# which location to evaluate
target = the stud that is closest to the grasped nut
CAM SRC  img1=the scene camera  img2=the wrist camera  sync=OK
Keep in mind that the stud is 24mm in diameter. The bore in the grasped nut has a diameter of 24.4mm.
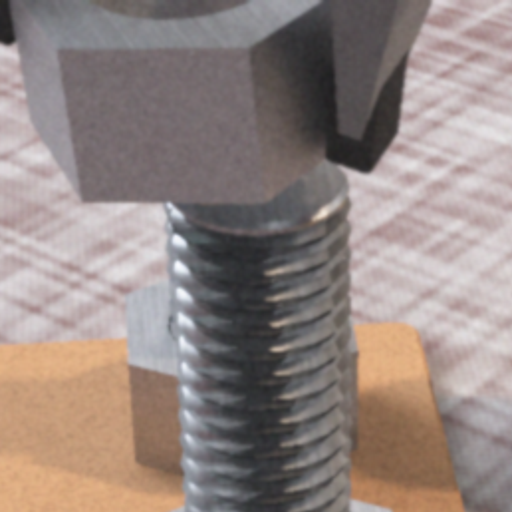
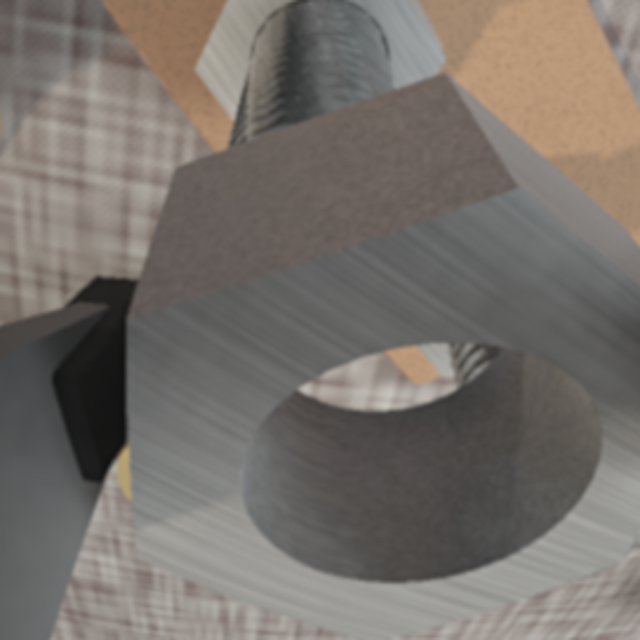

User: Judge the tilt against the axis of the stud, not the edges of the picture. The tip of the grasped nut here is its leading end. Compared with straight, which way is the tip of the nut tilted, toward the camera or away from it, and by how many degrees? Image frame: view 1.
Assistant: Away from the camera, 2.2°

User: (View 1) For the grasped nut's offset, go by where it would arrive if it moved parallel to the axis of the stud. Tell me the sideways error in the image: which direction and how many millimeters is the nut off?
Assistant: Left, 7 mm

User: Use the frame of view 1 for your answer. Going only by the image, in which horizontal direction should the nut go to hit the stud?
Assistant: Rightward

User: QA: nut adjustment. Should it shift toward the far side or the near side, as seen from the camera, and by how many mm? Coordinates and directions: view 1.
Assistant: Near side, 1 mm

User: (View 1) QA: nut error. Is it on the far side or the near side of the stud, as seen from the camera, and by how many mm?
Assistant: Far side, 1 mm

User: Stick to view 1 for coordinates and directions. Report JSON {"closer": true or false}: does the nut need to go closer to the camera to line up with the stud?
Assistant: {"closer": true}

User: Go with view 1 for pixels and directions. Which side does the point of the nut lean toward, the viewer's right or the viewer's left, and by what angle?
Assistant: The viewer's right, 3.9°

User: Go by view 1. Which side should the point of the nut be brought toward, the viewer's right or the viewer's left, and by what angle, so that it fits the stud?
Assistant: The viewer's left, 3.9°
